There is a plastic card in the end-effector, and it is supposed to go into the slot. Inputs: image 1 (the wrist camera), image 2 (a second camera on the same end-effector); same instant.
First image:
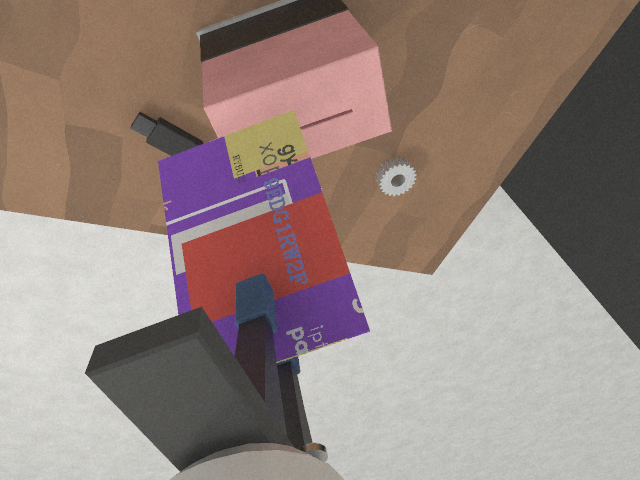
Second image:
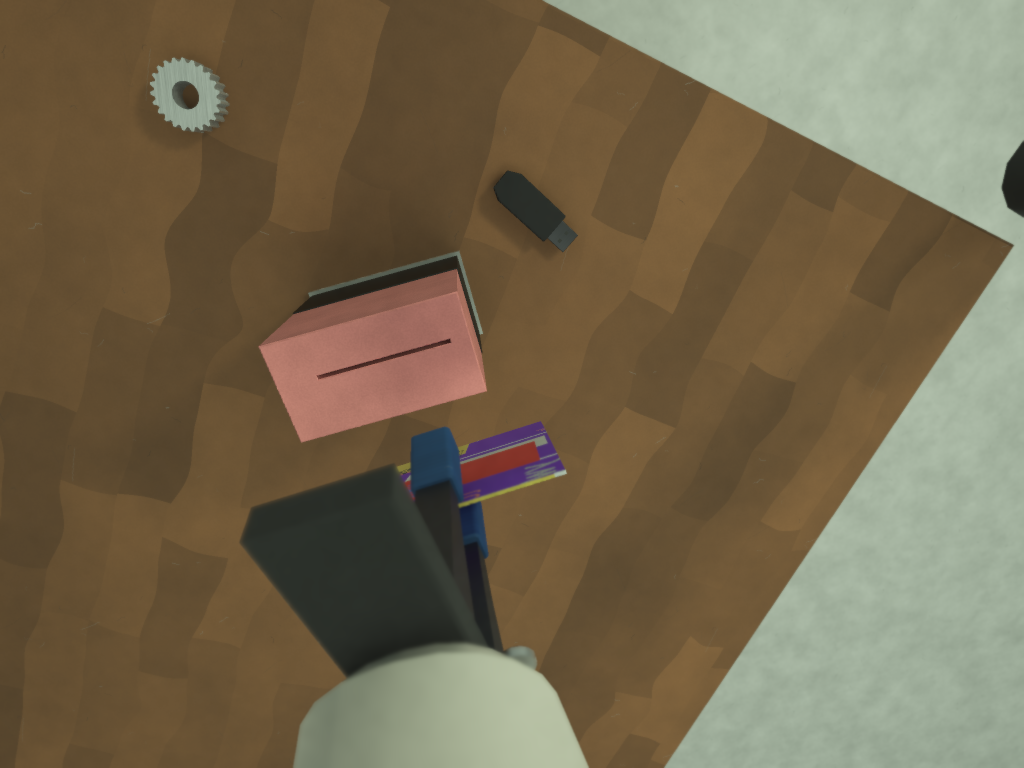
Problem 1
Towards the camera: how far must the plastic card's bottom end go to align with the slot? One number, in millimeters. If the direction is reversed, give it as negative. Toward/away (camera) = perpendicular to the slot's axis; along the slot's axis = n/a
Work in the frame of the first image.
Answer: -24.8
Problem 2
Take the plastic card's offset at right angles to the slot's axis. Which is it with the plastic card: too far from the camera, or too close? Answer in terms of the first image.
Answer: Too close to the camera, 24.8 mm.
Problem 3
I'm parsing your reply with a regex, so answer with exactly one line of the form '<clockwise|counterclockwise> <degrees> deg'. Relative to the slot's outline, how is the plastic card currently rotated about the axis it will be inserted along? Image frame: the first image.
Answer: counterclockwise 2 deg
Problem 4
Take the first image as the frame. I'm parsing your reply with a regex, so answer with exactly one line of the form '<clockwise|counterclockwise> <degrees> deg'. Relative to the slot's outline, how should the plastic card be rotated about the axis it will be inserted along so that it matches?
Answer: clockwise 2 deg
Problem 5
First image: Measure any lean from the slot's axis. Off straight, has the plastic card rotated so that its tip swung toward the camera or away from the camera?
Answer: Toward the camera
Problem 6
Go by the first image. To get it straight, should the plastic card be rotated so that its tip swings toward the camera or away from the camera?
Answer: Away from the camera
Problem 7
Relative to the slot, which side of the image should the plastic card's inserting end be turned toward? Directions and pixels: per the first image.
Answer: Right
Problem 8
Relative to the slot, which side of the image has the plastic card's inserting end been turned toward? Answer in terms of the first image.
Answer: Left
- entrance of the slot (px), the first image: [297, 129]
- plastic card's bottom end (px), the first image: [225, 135]
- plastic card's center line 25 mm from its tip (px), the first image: [238, 189]
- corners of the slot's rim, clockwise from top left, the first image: [243, 147], [350, 109], [351, 112], [244, 149]
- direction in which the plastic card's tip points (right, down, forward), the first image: [-0.27, -0.84, 0.47]
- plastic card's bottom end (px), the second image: [468, 445]
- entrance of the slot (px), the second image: [383, 359]
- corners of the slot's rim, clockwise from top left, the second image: [318, 375], [447, 339], [449, 343], [319, 379]
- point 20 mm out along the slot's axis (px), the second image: [377, 376]
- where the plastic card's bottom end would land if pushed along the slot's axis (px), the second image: [466, 405]
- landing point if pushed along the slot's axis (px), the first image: [221, 93]
